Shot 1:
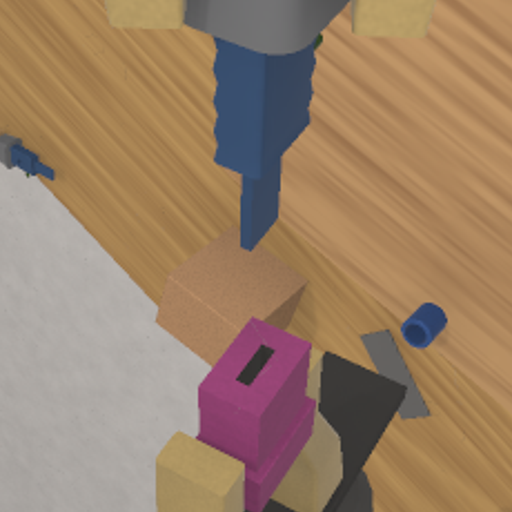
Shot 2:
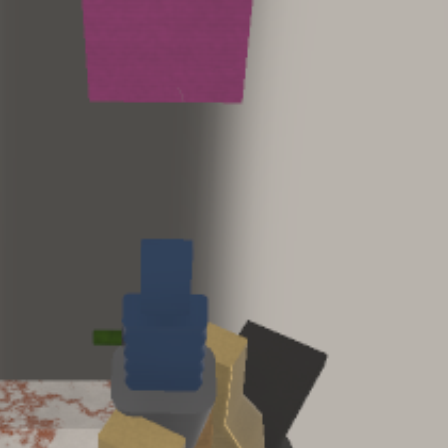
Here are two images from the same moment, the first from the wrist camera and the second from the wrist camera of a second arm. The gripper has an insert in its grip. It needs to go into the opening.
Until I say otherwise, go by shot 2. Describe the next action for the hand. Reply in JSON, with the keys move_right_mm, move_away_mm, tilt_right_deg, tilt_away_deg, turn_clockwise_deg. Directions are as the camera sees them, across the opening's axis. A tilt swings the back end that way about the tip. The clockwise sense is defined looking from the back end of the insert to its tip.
{"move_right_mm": -0.5, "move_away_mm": 0.0, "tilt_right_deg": 0, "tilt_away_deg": 0, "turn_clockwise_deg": 0}
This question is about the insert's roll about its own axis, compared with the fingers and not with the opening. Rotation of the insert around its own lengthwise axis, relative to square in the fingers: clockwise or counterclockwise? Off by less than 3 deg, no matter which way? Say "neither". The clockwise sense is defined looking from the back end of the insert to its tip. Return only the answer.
clockwise
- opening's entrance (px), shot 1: (255, 364)
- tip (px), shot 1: (259, 233)
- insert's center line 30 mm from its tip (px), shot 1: (268, 18)
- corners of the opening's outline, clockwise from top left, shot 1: (261, 344), (275, 350), (249, 386), (235, 379)
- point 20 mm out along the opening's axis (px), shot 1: (259, 274)
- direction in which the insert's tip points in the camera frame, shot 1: [-0.02, 0.57, 0.82]
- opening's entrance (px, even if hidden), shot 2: (166, 70)
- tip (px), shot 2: (166, 243)
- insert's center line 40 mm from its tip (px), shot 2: (163, 400)
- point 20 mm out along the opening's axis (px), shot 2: (164, 200)
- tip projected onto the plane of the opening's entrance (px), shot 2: (170, 70)
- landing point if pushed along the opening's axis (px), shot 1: (254, 366)
